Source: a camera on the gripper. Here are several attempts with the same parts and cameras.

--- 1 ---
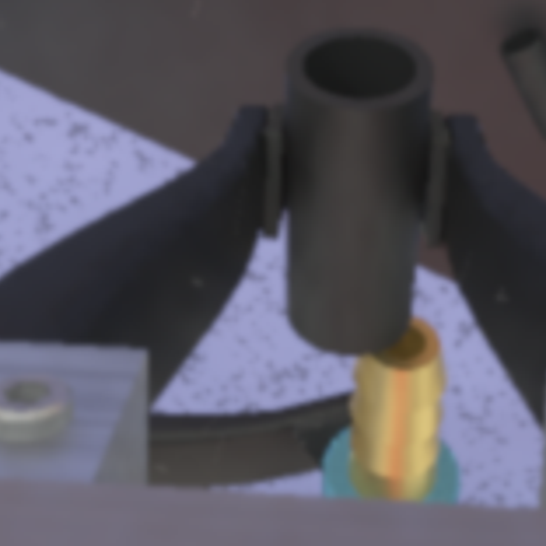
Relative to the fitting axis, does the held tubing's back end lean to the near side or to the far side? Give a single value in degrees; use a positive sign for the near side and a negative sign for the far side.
0
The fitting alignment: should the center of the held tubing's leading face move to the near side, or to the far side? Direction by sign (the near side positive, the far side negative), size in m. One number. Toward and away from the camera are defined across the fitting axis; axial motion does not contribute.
0.0045
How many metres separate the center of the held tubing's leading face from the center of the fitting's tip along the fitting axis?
0.0004 m

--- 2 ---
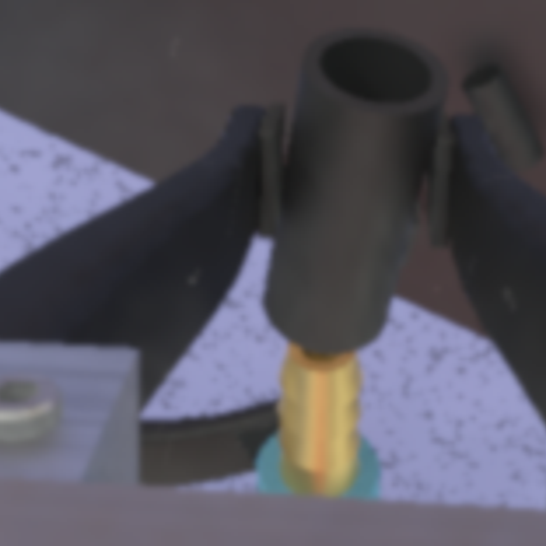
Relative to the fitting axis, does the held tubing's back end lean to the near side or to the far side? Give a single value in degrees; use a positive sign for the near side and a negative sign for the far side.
2
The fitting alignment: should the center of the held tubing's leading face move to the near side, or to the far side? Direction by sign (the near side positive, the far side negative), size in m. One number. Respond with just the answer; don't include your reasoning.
-0.0070
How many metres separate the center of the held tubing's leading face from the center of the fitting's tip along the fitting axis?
0.0146 m

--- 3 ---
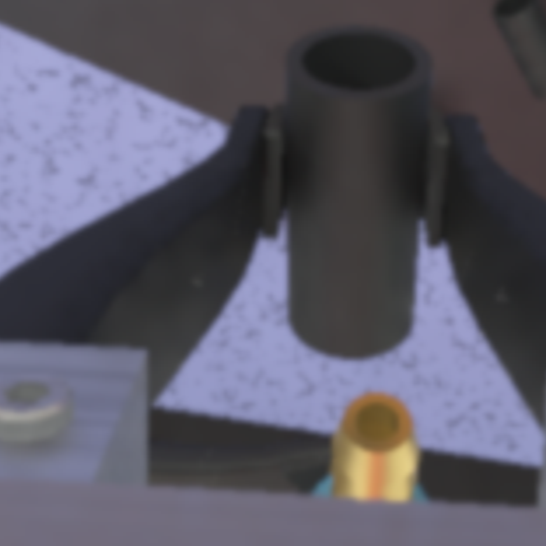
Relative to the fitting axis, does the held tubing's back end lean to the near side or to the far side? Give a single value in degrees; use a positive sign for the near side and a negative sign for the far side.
-9
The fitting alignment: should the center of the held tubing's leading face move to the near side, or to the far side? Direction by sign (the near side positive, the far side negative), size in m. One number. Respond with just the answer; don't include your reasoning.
0.0032
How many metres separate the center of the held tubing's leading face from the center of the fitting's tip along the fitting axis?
0.0195 m

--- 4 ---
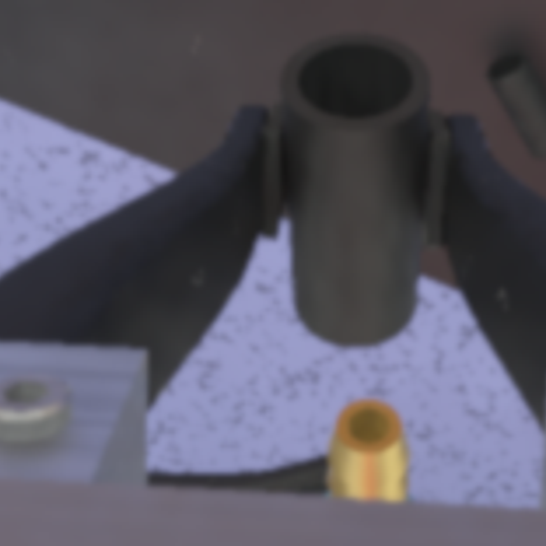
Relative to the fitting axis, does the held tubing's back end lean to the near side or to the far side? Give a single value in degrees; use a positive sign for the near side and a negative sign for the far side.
5
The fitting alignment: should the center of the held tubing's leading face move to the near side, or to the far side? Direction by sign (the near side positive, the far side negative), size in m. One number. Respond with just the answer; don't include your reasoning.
0.0009
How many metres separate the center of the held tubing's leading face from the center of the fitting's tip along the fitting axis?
0.0262 m

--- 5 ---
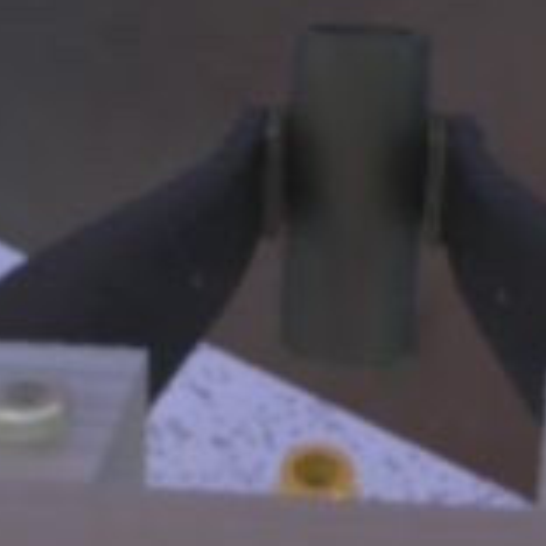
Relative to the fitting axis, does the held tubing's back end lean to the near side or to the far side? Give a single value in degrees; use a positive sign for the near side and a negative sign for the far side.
-16
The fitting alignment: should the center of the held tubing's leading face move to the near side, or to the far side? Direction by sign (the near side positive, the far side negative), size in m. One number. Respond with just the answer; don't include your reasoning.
0.0013
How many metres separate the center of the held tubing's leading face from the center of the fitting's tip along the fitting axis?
0.0203 m

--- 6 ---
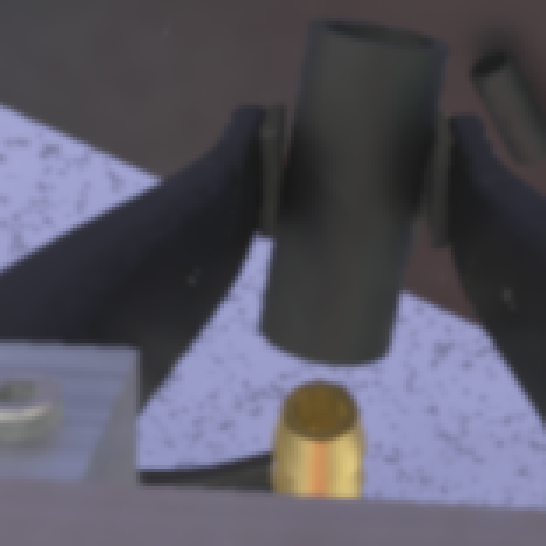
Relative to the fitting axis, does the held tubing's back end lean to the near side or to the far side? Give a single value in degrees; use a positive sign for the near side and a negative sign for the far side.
-23
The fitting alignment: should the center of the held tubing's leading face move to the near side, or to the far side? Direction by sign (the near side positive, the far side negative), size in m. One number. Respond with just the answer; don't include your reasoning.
0.0038
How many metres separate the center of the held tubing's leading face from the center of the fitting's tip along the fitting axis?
0.0093 m
